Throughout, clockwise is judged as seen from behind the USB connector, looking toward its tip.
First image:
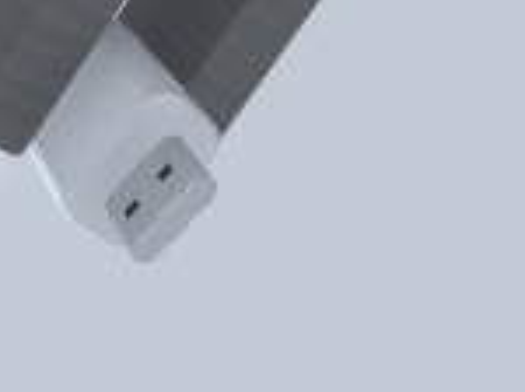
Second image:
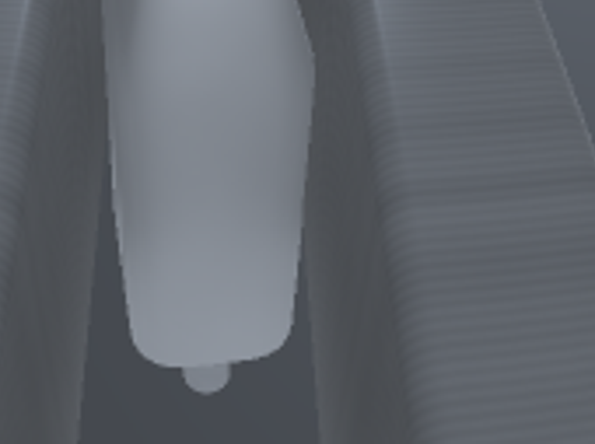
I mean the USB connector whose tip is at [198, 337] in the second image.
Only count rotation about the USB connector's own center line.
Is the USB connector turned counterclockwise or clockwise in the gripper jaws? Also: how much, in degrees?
counterclockwise, 9.0 deg
